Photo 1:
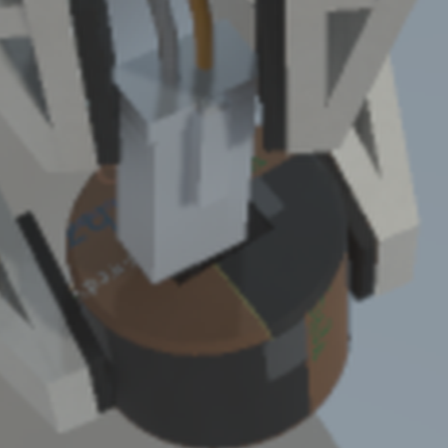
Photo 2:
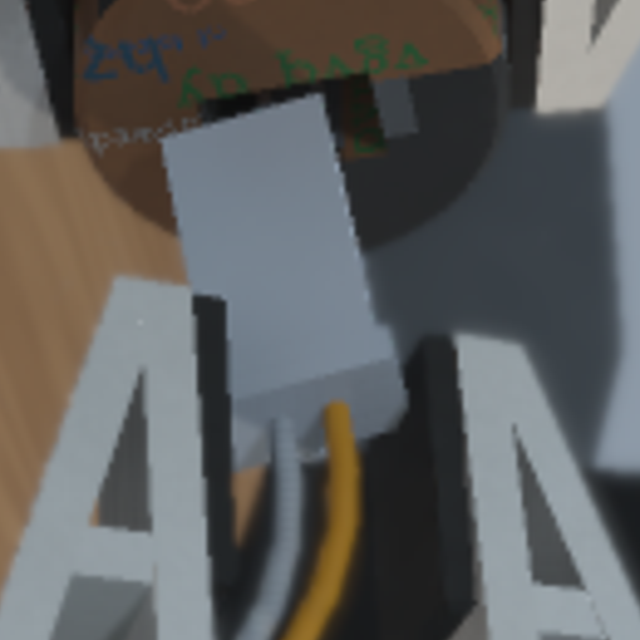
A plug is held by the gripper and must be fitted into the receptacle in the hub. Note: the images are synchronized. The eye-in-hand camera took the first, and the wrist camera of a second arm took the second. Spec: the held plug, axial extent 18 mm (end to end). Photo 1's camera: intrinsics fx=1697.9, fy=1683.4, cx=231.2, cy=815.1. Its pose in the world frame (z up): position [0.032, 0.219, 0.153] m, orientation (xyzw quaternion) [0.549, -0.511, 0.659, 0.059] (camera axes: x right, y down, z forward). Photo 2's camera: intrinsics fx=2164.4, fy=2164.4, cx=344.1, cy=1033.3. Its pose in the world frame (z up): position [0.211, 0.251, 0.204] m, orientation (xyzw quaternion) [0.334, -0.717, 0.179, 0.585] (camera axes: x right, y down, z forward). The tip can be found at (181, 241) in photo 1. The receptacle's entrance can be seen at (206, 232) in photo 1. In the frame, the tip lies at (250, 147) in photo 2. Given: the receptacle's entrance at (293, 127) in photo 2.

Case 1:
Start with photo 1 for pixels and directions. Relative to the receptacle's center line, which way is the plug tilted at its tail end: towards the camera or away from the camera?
Away

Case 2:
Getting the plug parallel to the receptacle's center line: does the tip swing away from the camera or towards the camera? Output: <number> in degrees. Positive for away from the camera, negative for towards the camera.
2

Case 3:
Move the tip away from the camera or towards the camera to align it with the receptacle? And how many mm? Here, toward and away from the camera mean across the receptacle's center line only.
Away, 1 mm

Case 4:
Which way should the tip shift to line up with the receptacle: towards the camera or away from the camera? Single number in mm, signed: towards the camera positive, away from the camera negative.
-1

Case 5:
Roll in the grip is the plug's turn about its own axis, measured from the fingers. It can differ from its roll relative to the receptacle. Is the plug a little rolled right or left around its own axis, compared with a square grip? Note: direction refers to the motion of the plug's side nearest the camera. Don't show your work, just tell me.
Right

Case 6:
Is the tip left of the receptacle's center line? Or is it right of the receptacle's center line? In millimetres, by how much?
Left, 2 mm

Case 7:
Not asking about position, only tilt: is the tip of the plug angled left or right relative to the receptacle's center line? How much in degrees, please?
Left, 8°

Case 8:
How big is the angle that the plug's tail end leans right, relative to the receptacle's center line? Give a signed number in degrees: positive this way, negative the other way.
8
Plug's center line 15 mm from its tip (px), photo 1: (186, 105)
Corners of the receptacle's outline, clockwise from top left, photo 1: (139, 237), (234, 179), (274, 228), (178, 286)
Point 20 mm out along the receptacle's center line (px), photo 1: (180, 58)
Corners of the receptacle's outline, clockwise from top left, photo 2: (194, 101), (369, 71), (388, 153), (221, 181)
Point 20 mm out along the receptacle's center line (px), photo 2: (302, 429)
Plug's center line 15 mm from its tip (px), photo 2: (297, 365)
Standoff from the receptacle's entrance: 1 mm
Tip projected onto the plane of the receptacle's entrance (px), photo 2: (250, 135)
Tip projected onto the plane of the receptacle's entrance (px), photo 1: (182, 247)
